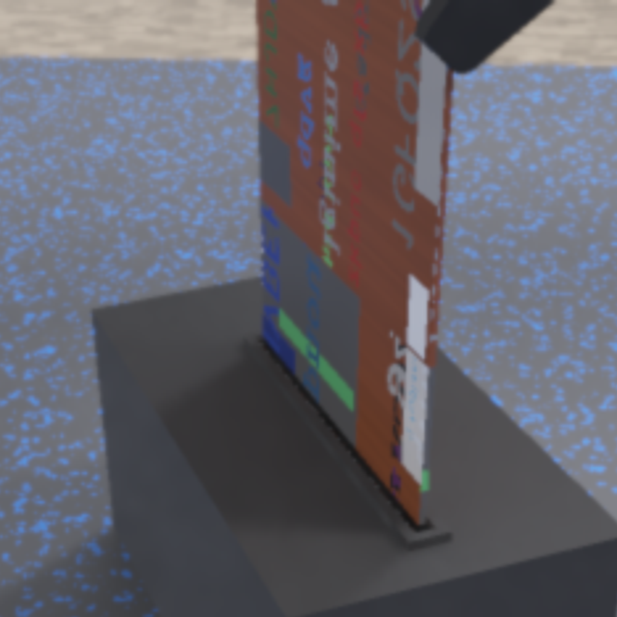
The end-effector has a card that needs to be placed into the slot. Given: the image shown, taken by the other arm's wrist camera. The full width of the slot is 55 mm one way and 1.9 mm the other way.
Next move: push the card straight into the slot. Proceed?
Yes. It's lined up and straight, so guide it straight in.
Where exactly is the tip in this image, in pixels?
[335, 420]
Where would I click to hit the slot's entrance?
[335, 422]
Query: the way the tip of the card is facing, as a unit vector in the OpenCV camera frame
[0.06, 0.78, 0.62]
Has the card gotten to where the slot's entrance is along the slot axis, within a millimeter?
yes
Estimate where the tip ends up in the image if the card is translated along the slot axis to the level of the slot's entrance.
[335, 422]
